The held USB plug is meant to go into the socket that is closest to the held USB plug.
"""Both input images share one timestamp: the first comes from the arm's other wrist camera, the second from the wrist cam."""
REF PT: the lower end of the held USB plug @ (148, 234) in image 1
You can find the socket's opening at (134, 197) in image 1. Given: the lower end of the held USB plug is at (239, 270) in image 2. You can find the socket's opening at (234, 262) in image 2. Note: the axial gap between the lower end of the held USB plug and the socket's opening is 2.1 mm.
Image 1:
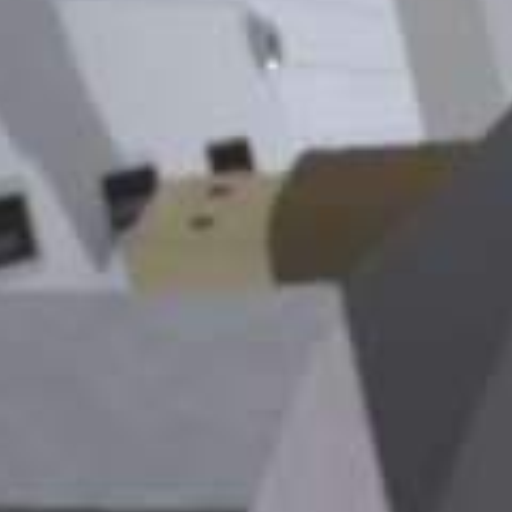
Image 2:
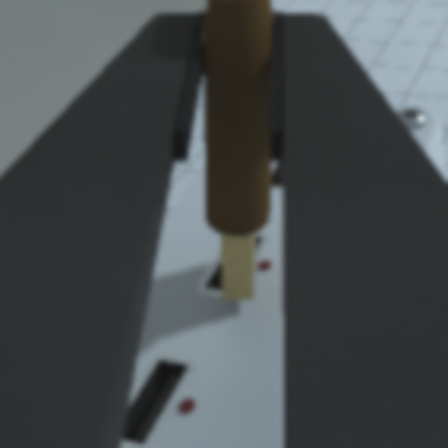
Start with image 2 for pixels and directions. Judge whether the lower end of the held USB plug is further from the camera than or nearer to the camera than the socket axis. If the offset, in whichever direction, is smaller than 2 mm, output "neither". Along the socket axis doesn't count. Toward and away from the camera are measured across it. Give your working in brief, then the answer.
Image 2: tip at (239, 270), socket at (234, 262)
Image 1: tip at (148, 234), socket at (134, 197)
Let g be the gap along the axis, d the offset away from image 2's camera, and s the offset to the right in image 2
s ≈ 0.5 mm
In image 2 it looks -1.3 mm out along the axis: 0.8 g + 0.6 d = -1.3
In image 1 it looks 3.1 mm across the axis (down is positive): -0.53 d + 0.85 s = 3.1
Solving: g = 2.2 mm, d = -5.0 mm
So: Nearer
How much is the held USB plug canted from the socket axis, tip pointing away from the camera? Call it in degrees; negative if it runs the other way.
4
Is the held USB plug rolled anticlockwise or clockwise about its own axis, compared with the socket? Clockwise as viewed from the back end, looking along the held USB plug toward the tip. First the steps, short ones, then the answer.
Across its tip, its midline runs from (224, 270) to (254, 270)
Matched to the socket, that would run from (225, 266) to (253, 274)
So it's rolled about 21° anticlockwise
So: Anticlockwise
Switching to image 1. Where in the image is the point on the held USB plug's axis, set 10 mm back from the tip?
(269, 230)
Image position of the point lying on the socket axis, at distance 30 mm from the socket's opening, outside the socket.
(486, 120)
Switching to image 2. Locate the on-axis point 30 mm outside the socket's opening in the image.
(204, 85)
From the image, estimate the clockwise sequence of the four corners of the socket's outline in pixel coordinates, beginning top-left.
(237, 234), (263, 237), (232, 292), (203, 288)
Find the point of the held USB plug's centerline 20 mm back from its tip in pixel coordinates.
(239, 152)
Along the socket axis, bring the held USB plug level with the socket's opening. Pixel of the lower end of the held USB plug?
(241, 283)
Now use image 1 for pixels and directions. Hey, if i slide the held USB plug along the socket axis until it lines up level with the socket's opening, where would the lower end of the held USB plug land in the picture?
(124, 239)
